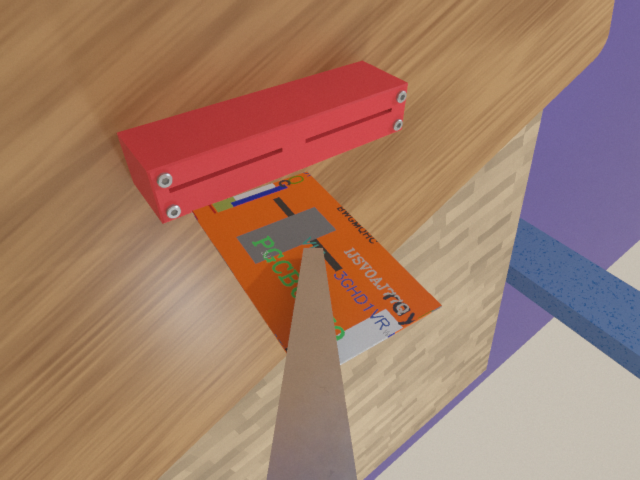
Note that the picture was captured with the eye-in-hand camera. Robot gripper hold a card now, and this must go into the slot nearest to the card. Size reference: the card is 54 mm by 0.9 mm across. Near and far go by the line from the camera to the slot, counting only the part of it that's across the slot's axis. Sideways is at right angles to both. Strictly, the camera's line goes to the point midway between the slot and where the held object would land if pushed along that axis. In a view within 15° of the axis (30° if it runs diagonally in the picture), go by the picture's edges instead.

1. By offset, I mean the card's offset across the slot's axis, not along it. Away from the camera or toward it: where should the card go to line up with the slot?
Toward it
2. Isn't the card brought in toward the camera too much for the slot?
No
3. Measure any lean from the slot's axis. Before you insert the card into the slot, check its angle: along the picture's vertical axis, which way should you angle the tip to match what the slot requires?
Down
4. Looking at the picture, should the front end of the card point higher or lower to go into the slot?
lower
